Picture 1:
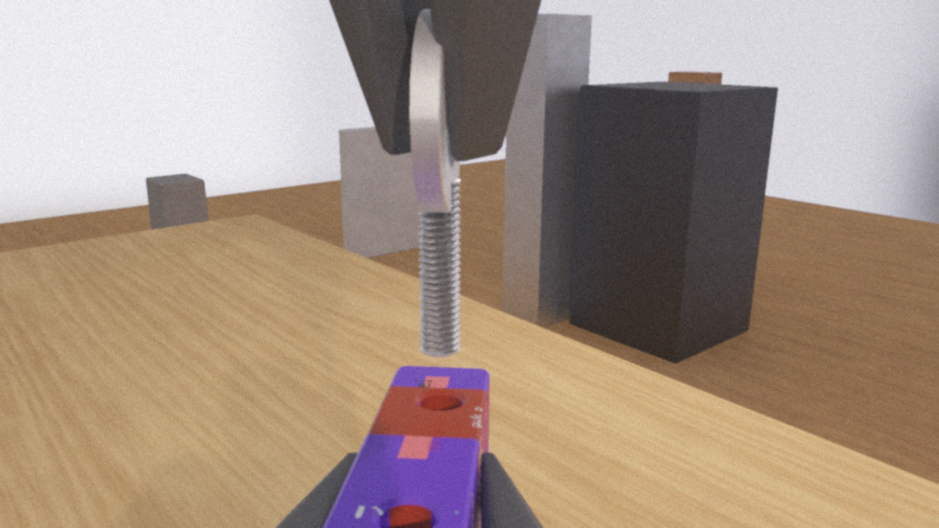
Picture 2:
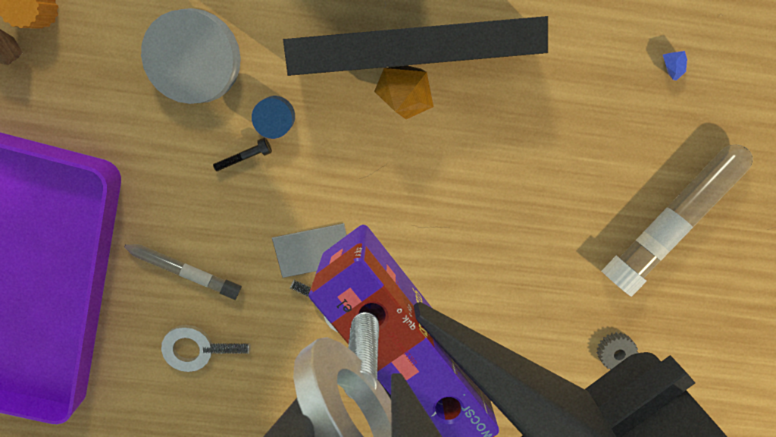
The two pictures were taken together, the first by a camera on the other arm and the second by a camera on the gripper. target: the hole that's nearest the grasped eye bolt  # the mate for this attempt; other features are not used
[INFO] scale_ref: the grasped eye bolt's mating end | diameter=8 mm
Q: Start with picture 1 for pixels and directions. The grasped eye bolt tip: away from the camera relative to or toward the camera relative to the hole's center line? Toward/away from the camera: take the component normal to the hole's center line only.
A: Away
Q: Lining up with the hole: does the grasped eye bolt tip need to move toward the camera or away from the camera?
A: Toward
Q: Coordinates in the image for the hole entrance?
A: (440, 399)
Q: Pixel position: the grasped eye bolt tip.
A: (440, 350)
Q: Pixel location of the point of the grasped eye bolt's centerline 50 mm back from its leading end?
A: (439, 87)
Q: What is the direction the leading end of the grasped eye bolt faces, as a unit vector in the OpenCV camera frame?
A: [-0.01, 0.97, 0.24]
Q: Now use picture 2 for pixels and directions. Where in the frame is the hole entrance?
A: (371, 316)
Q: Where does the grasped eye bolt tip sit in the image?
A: (365, 324)
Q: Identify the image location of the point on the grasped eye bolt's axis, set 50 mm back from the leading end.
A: (356, 427)
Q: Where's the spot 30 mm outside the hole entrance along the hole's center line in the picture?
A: (368, 365)
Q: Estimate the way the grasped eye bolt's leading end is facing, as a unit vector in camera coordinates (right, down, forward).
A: [0.00, -0.25, 0.97]
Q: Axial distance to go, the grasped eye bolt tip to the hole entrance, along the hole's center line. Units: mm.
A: 9.4 mm
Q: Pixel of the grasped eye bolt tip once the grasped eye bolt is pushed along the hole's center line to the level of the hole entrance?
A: (366, 311)
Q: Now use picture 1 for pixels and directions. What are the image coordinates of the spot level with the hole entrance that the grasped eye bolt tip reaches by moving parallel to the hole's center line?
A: (440, 394)
